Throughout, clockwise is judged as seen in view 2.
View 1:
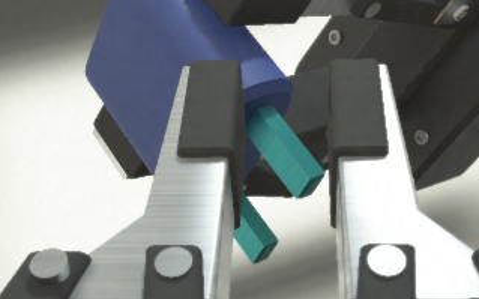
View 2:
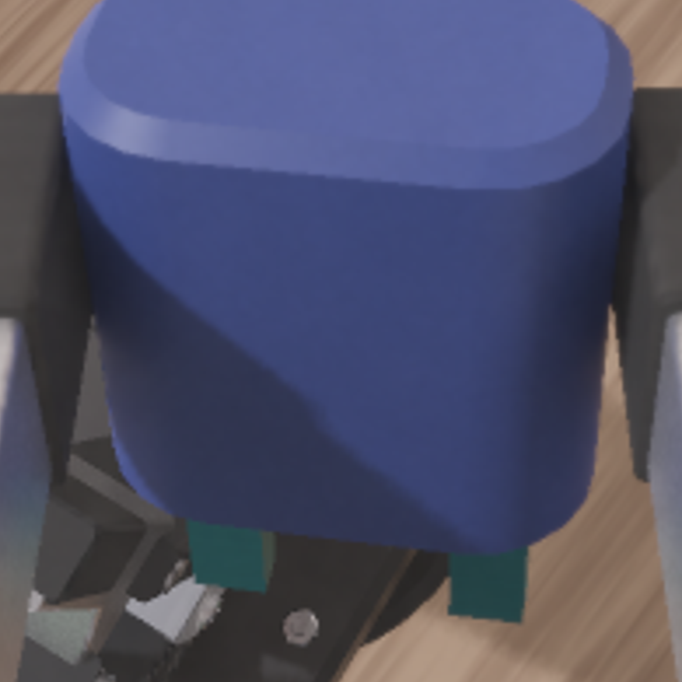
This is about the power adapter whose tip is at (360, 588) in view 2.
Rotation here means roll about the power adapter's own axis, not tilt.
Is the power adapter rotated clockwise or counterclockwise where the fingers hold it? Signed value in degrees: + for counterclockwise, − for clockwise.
-9.1
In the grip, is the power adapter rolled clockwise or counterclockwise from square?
clockwise
